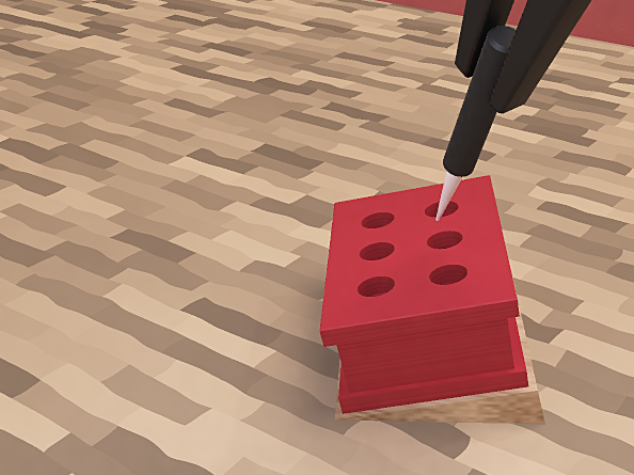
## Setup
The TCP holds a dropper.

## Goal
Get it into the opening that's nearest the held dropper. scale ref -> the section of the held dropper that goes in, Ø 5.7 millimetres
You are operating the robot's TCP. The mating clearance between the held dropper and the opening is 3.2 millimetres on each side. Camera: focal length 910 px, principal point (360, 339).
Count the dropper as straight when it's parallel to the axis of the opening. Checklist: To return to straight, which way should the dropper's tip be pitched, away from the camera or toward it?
The tip should be pitched 28° toward the camera.
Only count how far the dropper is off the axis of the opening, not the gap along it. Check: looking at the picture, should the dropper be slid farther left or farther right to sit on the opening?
Farther right
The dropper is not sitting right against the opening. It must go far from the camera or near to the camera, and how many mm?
Far from the camera, by 4.8 mm.
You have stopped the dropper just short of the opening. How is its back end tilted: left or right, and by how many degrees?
Right, 19°
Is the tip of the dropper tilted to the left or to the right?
The tip is tilted to the left.
